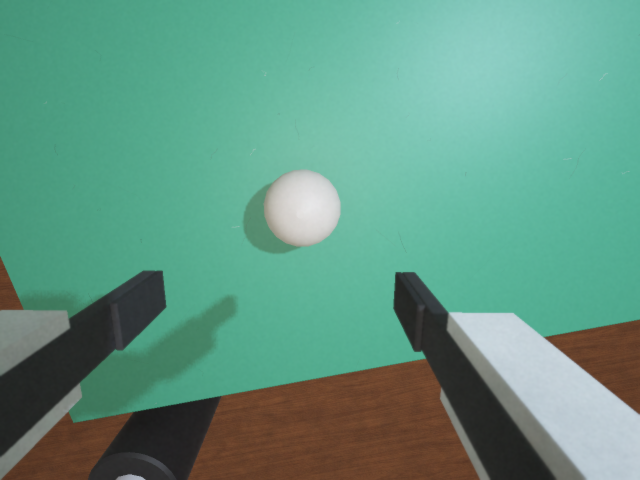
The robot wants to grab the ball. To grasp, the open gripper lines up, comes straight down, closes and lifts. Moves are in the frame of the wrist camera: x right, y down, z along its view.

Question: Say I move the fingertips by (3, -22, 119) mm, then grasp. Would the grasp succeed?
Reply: No

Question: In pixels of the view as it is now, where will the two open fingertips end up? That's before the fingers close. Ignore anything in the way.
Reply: (243, 234) and (362, 235)

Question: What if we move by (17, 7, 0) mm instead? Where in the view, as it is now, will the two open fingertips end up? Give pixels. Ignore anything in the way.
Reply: (212, 308) and (441, 309)

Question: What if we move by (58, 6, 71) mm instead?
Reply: (321, 282) and (468, 283)
